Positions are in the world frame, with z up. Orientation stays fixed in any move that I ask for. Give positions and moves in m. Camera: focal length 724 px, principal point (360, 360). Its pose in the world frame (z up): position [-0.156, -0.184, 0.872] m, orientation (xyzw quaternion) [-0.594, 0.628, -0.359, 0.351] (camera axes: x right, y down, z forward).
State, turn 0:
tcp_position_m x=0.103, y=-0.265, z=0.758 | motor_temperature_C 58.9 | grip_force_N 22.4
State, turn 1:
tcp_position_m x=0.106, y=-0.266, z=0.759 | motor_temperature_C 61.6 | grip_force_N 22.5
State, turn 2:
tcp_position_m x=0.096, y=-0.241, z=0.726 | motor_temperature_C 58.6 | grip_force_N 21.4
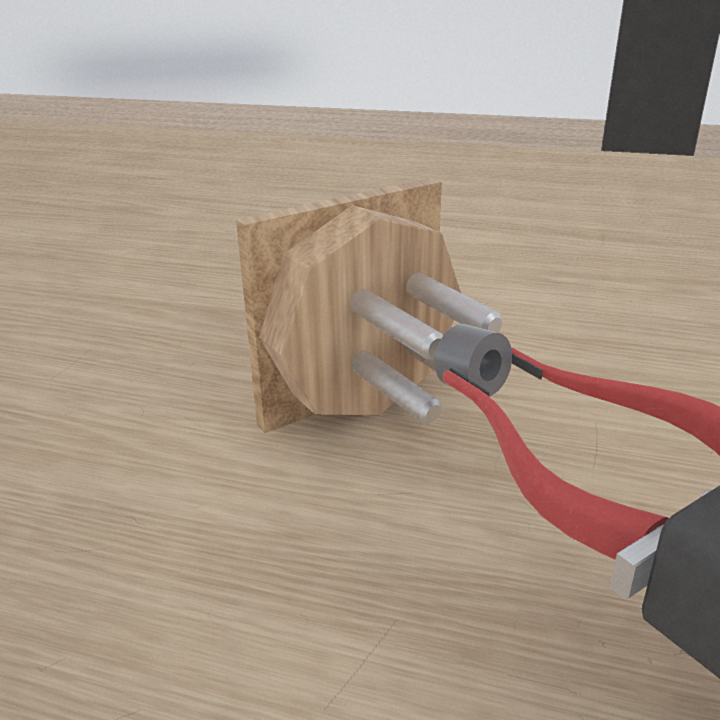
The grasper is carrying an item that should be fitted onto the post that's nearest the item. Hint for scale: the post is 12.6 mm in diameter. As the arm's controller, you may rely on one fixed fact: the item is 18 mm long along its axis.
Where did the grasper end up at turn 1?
x=0.106, y=-0.266, z=0.759
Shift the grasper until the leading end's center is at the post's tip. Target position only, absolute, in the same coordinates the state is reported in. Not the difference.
x=0.104, y=-0.234, z=0.725
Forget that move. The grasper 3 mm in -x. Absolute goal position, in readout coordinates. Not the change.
x=0.093, y=-0.241, z=0.726
